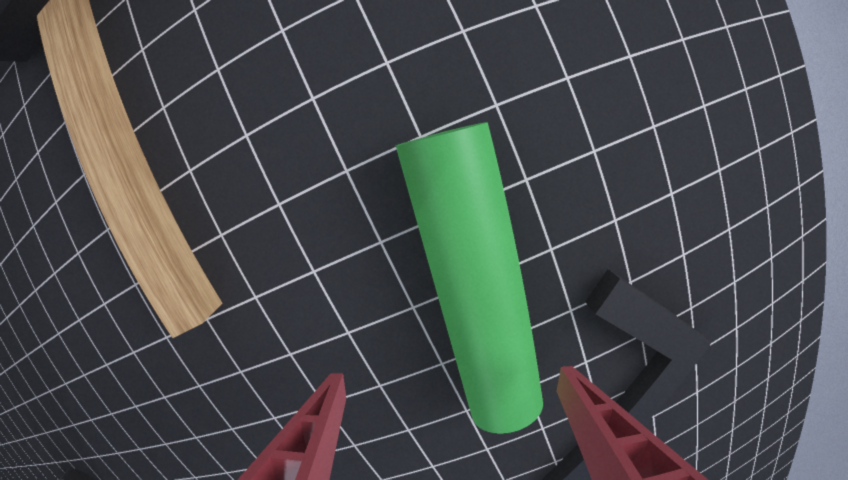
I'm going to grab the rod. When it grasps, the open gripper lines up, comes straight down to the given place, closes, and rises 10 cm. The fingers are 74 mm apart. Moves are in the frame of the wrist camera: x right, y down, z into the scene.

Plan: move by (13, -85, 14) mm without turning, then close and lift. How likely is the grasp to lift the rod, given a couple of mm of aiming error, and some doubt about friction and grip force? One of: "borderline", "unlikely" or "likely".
likely

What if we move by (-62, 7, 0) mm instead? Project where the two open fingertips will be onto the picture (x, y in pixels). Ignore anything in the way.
(192, 388) and (381, 402)

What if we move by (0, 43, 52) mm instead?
(368, 428) and (518, 424)
